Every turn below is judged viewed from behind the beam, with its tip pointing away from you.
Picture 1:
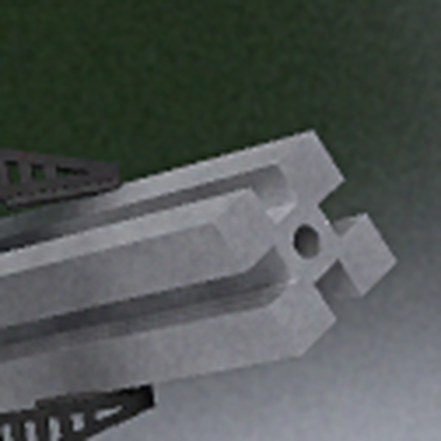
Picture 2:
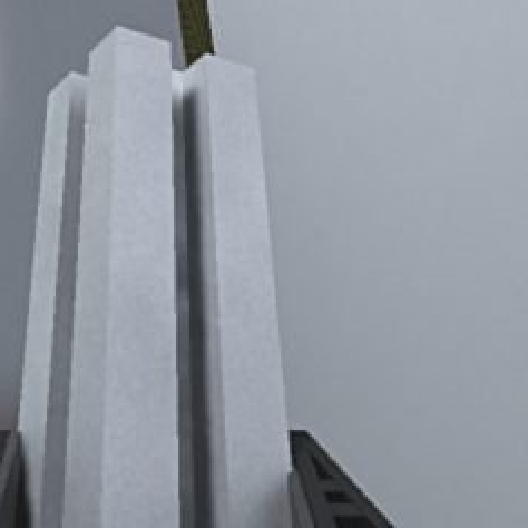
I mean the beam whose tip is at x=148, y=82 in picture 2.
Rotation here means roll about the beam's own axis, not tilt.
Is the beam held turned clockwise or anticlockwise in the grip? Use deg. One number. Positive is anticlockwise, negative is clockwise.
-30

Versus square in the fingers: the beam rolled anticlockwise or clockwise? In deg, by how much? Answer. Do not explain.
Clockwise, 30°
